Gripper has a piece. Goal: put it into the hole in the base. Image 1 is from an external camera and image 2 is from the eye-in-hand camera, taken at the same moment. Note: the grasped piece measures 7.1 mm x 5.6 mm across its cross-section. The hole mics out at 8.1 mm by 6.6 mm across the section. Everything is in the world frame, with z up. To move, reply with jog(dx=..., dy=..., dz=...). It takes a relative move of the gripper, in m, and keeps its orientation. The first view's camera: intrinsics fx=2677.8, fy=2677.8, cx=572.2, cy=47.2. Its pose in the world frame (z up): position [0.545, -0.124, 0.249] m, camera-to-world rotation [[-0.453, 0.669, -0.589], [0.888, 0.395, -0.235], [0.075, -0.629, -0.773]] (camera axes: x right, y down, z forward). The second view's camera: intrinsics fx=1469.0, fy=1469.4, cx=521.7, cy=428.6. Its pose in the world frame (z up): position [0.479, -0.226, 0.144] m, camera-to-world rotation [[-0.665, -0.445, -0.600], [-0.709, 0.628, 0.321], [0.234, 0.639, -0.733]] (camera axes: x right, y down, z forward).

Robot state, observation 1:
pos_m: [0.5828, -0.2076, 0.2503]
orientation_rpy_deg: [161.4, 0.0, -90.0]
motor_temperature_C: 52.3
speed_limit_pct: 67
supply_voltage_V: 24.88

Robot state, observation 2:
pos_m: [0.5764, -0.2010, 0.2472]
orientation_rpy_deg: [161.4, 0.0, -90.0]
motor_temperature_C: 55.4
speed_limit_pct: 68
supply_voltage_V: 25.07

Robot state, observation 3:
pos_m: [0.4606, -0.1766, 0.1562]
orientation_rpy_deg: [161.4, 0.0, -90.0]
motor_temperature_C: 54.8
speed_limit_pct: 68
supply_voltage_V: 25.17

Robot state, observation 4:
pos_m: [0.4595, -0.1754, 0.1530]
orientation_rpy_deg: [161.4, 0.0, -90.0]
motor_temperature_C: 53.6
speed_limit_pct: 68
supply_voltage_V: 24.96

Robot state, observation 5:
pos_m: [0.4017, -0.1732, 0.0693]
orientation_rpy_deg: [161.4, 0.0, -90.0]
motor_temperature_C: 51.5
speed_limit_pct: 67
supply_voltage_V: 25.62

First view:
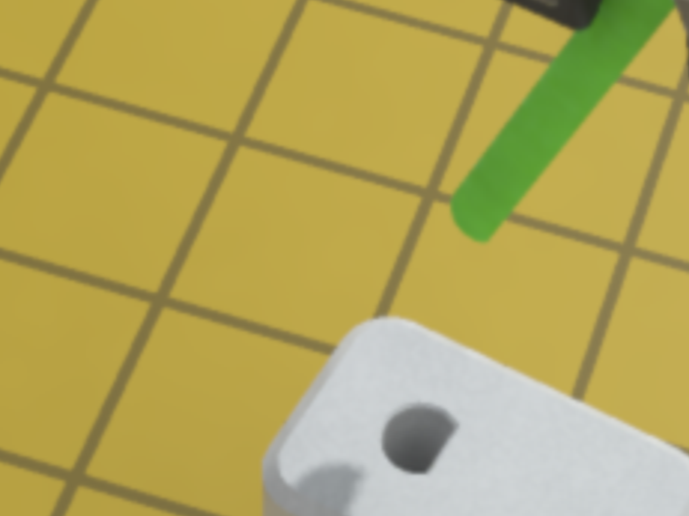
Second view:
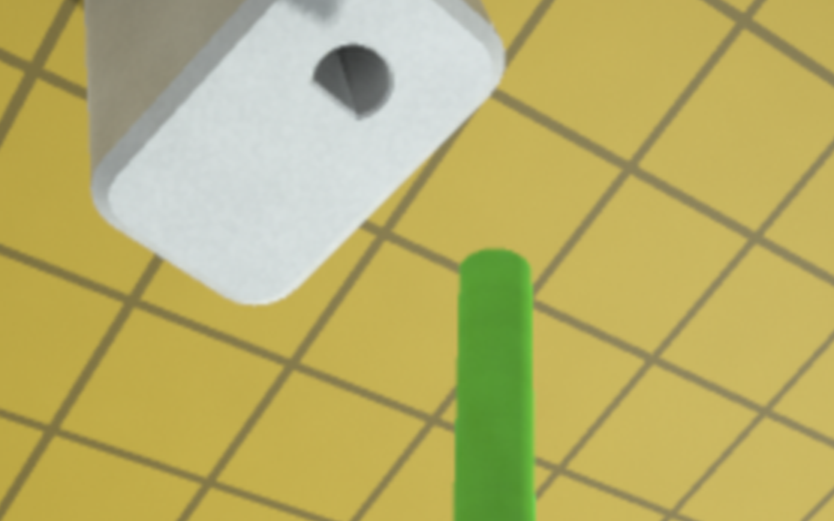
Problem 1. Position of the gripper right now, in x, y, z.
[0.4017, -0.1732, 0.0693]

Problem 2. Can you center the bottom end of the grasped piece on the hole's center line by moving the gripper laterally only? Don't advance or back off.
jog(dx=0.0131, dy=0.0008, dz=0.0000)

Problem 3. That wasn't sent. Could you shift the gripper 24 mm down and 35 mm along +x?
jog(dx=0.0350, dy=0.0000, dz=-0.0240)
